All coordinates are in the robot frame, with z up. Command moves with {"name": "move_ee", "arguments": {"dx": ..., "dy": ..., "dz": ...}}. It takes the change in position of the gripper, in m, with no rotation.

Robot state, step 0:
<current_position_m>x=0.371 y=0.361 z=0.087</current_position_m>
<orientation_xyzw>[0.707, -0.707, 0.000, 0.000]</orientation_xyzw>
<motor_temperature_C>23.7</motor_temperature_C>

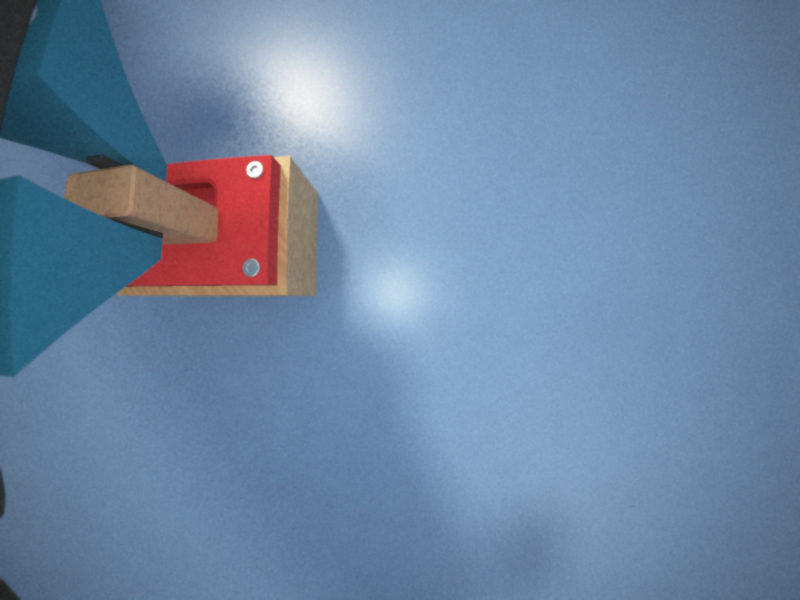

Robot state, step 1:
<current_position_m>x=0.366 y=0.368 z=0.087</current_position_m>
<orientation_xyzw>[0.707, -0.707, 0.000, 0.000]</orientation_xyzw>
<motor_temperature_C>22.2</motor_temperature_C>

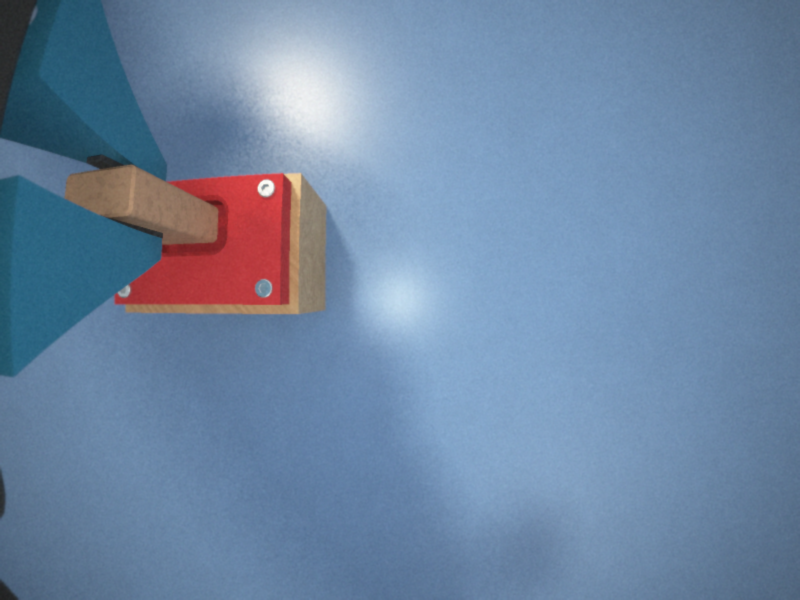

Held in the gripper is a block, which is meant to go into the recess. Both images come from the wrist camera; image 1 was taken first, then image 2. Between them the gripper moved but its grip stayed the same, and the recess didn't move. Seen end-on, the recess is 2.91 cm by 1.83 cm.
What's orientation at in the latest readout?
[0.707, -0.707, 0.000, 0.000]
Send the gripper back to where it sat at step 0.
{"name": "move_ee", "arguments": {"dx": 0.005, "dy": -0.007, "dz": 0.000}}
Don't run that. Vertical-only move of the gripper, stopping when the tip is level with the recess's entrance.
{"name": "move_ee", "arguments": {"dx": 0.000, "dy": 0.000, "dz": 0.000}}
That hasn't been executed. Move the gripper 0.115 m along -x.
{"name": "move_ee", "arguments": {"dx": -0.115, "dy": 0.000, "dz": 0.000}}
